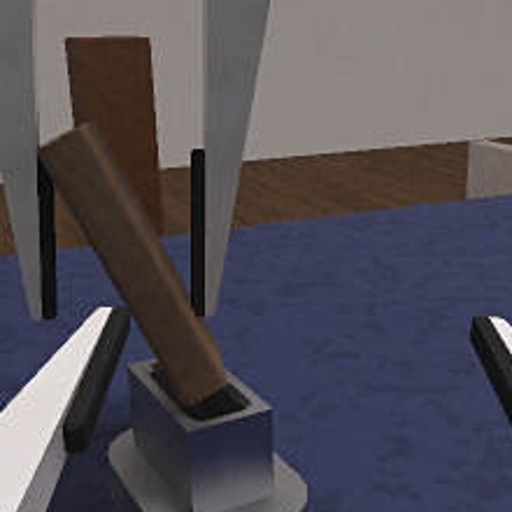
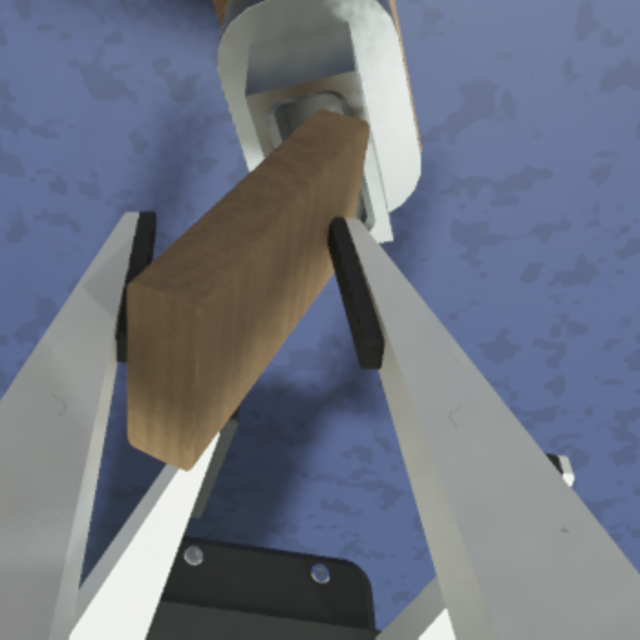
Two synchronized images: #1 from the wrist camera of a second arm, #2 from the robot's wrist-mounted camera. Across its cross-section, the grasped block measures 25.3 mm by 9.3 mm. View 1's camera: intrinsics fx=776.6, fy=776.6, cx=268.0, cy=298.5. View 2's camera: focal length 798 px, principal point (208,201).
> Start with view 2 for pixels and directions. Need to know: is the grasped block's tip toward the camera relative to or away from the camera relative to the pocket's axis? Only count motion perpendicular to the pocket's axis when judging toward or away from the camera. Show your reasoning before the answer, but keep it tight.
View 2: tip at (332,184), pocket at (322,172)
View 1: tip at (202,373), pocket at (195,385)
Let g be the gap along the axis, d the offset away from view 2's camera, and s the offset to the right in view 2
s ≈ 1.5 mm
In view 2 it looks 2.1 mm out along the axis: 0.55 g + 0.83 d - 0.01 s = 2.1
In view 1 it looks 2.3 mm out along the axis: 0.9 g - 0.43 d + 0.1 s = 2.3
Solving: g = 2.7 mm, d = 0.7 mm
So: Away
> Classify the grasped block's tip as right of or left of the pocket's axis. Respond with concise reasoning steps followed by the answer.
Tip at (332,184), pocket at (322,172)
Gap along the axis ≈ 2.8 mm
Pushed straight in, it lands at (332,175)
Its miss has a component of 9.1 px right
Scale that way ≈ 6.11 px/mm
Offset = 9.1 / 6.11 = 1.5 mm
So: Right
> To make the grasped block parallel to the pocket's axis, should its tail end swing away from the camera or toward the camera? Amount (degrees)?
Away, 9°
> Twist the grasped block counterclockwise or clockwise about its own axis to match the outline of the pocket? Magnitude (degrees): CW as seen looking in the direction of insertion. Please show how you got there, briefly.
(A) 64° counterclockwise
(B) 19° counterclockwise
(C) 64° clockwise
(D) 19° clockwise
Across its tip, its midline runs from (306,176) to (359,192)
Matched to the pocket, that would run from (307,184) to (359,184)
So it's rolled about 19° clockwise
So: B
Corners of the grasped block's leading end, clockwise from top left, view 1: (179,362), (217,342), (229,386), (184,409)
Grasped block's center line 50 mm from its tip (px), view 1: (74,148)
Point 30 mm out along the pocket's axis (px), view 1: (186,242)
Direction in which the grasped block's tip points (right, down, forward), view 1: [0.44, 0.85, 0.31]
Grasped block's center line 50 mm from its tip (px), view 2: (174,367)
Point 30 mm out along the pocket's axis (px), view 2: (329,294)
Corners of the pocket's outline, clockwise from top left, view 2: (271,110), (337,95), (369,228), (309,239)
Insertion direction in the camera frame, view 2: [0.08, -0.58, 0.81]
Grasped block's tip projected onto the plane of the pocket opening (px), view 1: (203,385)
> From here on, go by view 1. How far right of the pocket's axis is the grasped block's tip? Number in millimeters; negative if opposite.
+1.6
